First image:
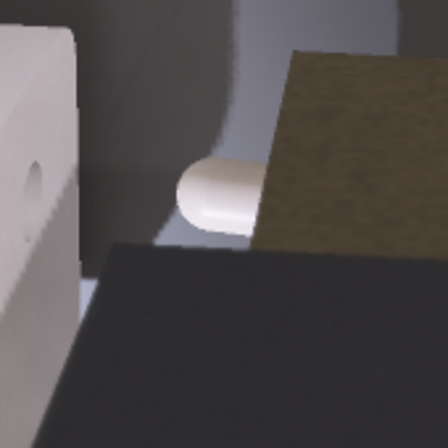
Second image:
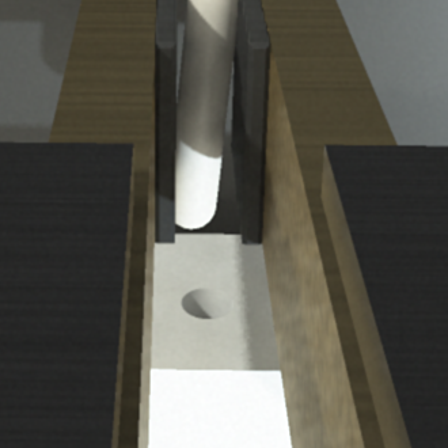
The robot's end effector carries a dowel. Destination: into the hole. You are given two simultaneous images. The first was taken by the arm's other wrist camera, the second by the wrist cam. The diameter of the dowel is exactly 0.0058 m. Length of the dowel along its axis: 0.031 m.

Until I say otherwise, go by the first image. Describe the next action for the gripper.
Tilt the dowel's rear end 4° toward the top of the picture and 2° nearer to the camera, pivoting on its tip. Shift the dowel 1.6 mm toward the bottom of the picture and 2.2 mm further from the camera. Then slide it straight in.
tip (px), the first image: (178, 189)
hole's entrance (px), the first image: (32, 201)
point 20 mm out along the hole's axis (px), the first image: (278, 214)
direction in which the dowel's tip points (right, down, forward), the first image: [-0.99, -0.14, -0.05]
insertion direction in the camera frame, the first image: [-1.00, -0.06, -0.02]
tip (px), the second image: (188, 224)
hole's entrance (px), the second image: (207, 303)
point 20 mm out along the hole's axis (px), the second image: (210, 160)
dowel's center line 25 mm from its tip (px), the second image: (210, 30)
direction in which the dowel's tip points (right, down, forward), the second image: [-0.08, 0.93, 0.36]
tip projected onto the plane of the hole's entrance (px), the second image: (187, 308)
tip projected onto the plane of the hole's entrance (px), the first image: (27, 181)
